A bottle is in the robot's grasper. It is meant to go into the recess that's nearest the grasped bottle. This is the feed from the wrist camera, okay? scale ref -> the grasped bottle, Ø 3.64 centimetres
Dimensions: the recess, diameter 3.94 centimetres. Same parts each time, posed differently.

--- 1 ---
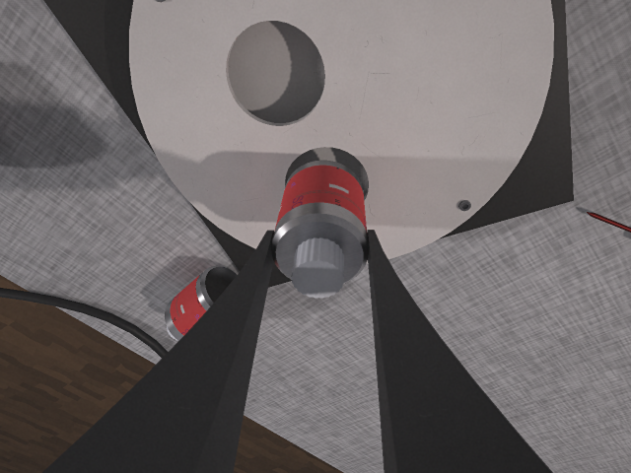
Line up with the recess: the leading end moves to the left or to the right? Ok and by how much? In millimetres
right, 1.0 mm
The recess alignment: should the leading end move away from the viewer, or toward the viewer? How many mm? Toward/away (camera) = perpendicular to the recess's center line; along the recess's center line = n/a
toward, 2.3 mm
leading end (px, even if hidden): [323, 193]
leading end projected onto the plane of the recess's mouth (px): [324, 190]
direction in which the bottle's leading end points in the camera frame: [0.06, -0.60, 0.80]

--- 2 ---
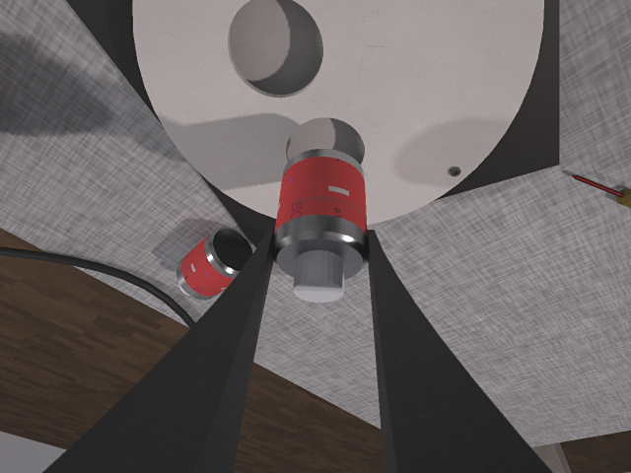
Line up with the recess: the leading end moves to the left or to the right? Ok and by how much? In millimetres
right, 0.3 mm
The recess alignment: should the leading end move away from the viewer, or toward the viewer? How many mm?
away, 2.6 mm
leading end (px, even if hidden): [323, 176]
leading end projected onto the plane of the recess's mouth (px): [325, 150]
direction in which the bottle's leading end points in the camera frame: [0.04, -0.81, 0.58]

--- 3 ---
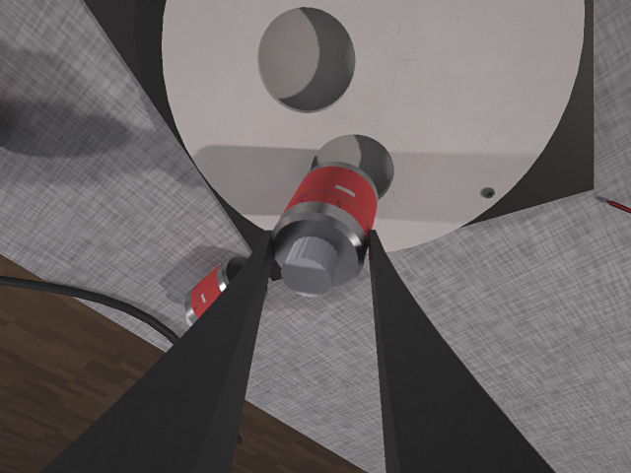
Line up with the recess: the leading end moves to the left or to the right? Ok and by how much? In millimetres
right, 6.1 mm
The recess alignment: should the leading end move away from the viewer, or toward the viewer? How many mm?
toward, 6.1 mm
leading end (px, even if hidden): [339, 195]
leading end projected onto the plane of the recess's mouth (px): [339, 185]
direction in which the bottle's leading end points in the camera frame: [0.25, -0.58, 0.78]

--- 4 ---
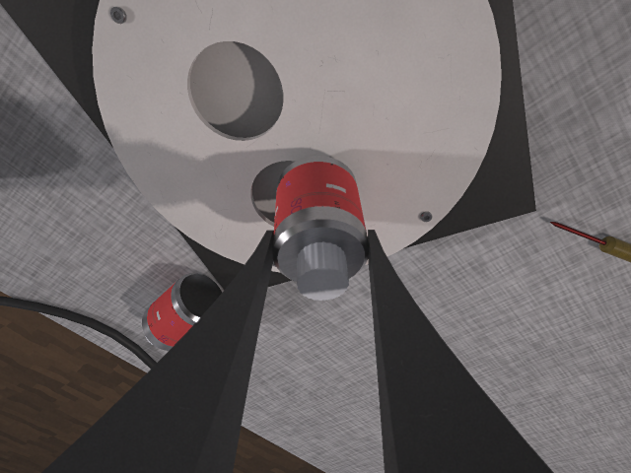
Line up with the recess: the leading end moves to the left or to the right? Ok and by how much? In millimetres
left, 11.0 mm
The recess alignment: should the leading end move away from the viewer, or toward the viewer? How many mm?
away, 9.9 mm
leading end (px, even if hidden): [316, 187]
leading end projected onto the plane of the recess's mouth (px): [317, 184]
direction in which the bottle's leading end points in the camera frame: [-0.03, -0.68, 0.73]

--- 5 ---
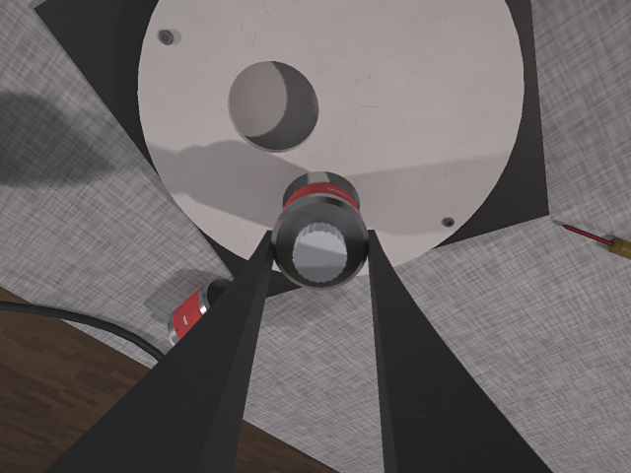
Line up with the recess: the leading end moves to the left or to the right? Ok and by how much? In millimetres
left, 0.2 mm
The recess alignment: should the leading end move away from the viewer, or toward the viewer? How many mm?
toward, 0.3 mm
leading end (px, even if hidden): [320, 218]
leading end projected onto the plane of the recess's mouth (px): [321, 207]
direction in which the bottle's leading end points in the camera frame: [0.02, -0.25, 0.97]

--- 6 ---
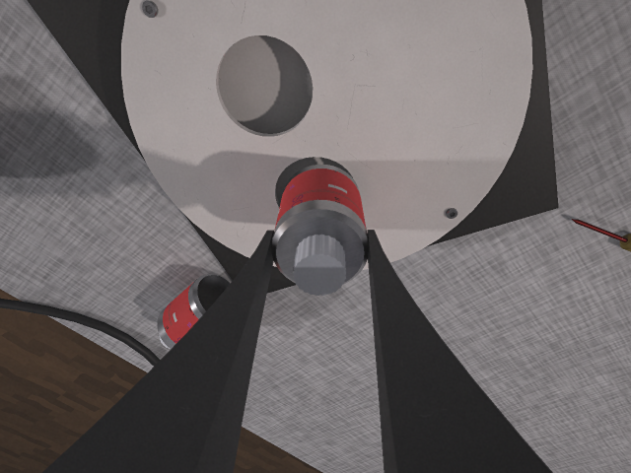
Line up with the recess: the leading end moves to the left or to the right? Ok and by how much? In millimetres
left, 2.7 mm
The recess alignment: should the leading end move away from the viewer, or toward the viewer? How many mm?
toward, 0.1 mm
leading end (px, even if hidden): [321, 199]
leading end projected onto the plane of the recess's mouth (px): [321, 195]
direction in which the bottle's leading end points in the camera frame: [0.03, -0.53, 0.85]

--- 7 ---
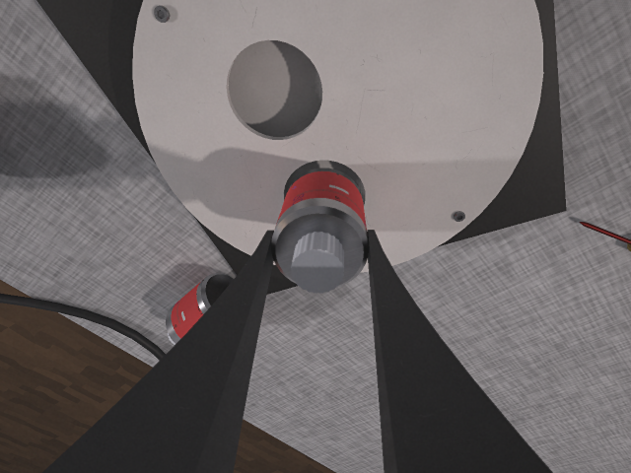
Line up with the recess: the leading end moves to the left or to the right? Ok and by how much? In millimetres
left, 0.1 mm
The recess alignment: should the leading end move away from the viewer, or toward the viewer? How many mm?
toward, 0.8 mm
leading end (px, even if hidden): [324, 203]
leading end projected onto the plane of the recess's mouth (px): [324, 199]
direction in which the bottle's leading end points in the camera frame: [0.06, -0.47, 0.88]

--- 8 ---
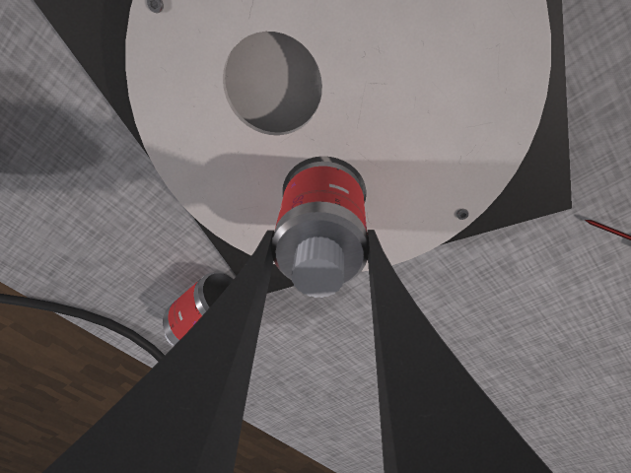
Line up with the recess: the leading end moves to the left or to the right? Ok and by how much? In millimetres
0.0 mm
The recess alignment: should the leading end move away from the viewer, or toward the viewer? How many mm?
0.0 mm
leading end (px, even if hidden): [324, 195]
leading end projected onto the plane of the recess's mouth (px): [324, 195]
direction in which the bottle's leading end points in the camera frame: [0.06, -0.58, 0.81]
